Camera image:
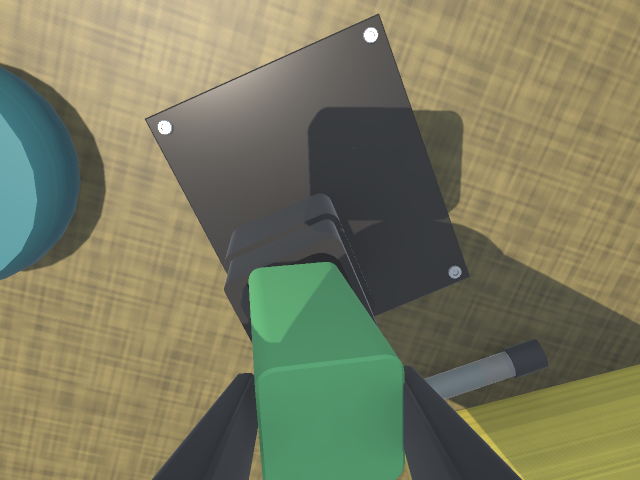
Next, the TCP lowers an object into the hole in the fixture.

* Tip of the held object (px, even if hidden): [296, 307]
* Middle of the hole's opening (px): [304, 312]
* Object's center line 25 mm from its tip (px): [307, 343]
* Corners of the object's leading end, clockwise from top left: [249, 270], [336, 262], [339, 341], [256, 350]
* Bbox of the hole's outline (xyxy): [231, 245, 373, 374]
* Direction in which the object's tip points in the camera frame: [-0.16, -0.23, 0.96]
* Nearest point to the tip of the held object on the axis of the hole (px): [305, 323]
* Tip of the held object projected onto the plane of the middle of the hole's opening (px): [295, 296]
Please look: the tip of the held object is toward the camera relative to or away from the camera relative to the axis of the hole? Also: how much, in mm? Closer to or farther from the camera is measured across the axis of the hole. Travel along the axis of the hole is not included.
5.7 mm toward
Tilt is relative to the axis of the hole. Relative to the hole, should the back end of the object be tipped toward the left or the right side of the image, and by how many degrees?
Toward the left side, 5 degrees
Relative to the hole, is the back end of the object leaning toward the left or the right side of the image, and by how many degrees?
Toward the right side, 5 degrees
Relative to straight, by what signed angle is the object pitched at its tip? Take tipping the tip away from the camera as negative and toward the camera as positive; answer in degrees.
-5°
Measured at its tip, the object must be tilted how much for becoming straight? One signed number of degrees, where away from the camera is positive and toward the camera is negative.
-5°
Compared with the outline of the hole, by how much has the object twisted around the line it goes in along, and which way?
Clockwise, 21°.
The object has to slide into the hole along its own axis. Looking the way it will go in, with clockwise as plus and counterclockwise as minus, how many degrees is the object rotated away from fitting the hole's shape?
+21°
